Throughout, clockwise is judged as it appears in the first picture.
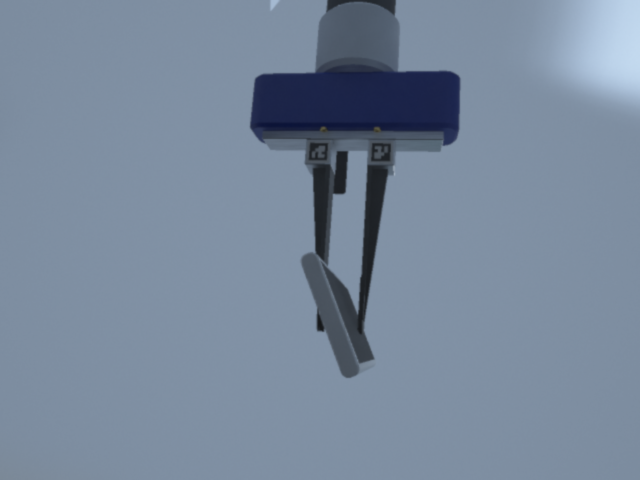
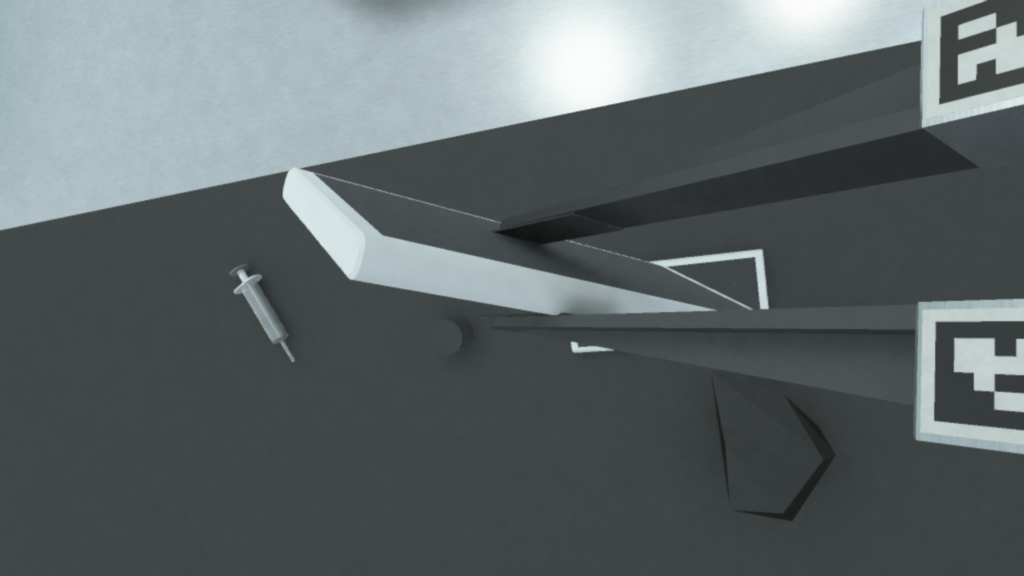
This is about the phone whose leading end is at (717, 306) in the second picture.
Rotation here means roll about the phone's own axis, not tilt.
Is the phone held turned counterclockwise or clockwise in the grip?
Counterclockwise
